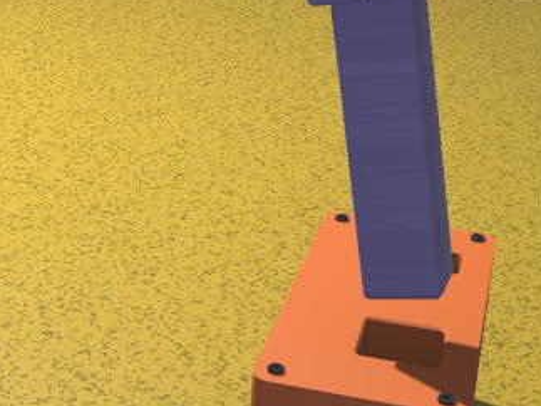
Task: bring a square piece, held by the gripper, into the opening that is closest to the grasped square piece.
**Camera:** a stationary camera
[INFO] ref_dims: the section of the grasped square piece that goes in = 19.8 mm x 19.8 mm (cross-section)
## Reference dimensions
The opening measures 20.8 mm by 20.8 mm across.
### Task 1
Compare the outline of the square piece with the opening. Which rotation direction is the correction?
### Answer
Counterclockwise

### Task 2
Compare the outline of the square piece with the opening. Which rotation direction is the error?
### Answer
Clockwise

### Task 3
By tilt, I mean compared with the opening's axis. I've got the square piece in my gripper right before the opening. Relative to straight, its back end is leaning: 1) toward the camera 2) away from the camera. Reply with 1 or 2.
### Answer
2

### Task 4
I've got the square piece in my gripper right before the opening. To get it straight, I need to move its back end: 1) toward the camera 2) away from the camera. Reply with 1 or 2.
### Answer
1

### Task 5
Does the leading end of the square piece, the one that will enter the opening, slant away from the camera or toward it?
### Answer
toward

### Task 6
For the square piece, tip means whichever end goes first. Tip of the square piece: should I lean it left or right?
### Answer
Left.
